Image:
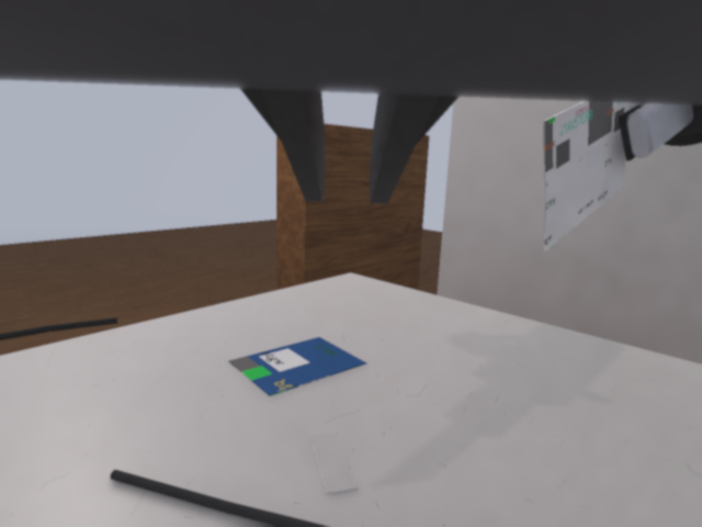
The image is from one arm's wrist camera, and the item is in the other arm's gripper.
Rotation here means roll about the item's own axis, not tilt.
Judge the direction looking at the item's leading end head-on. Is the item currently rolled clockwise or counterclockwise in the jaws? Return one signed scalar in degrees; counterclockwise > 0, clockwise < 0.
-12.6
